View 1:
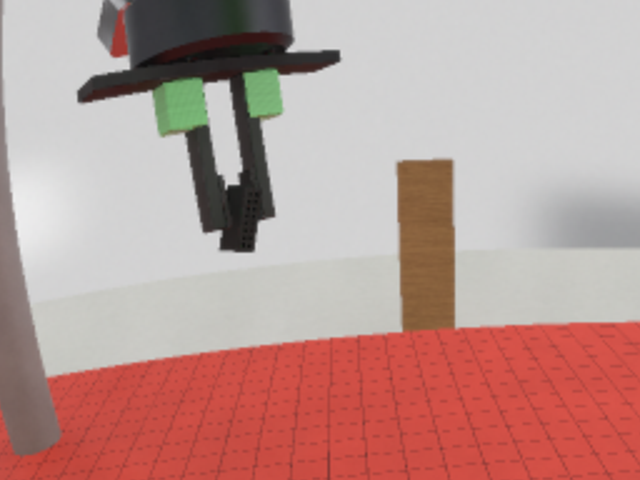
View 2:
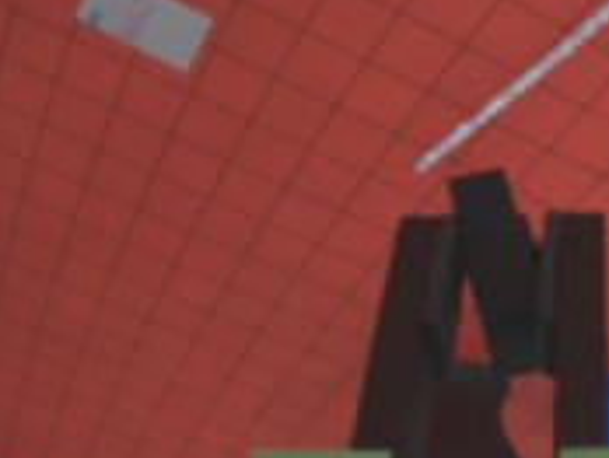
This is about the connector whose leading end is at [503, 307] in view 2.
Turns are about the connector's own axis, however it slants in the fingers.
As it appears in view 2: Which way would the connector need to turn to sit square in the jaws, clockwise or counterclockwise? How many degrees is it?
clockwise, 16°

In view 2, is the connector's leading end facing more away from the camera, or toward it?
away
